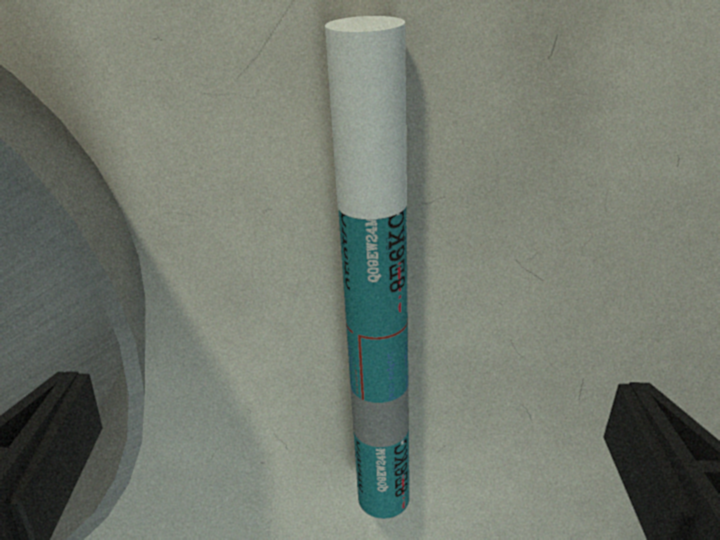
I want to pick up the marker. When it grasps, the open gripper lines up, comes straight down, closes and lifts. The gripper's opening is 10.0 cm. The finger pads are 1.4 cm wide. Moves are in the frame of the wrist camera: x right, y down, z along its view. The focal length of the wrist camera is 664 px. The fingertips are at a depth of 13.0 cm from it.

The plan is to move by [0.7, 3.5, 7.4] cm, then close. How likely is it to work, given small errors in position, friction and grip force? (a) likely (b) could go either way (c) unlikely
a

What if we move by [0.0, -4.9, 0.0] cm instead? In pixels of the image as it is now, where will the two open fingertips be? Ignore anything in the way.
[97, 150] and [609, 160]
